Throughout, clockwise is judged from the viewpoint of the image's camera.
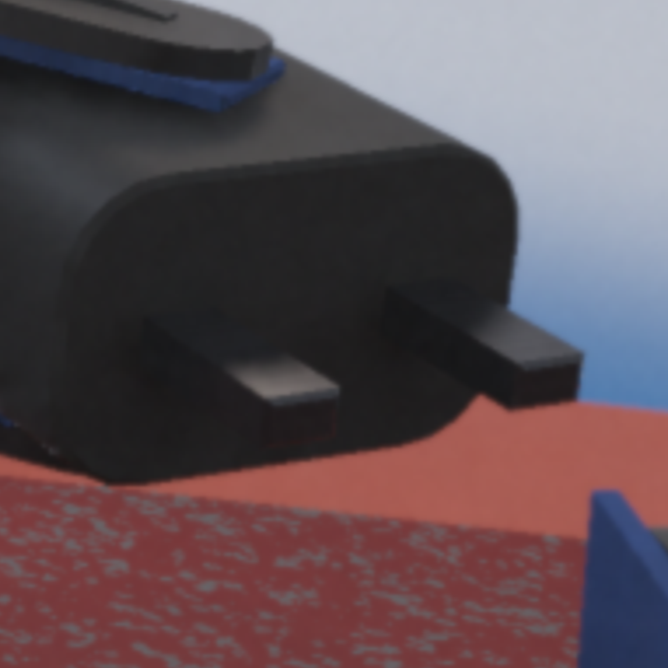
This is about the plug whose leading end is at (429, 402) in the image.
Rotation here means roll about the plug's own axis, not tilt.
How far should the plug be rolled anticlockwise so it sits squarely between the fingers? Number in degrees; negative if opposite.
-7.8
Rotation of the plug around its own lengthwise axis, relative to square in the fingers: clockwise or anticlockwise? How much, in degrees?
Anticlockwise, 7.8°
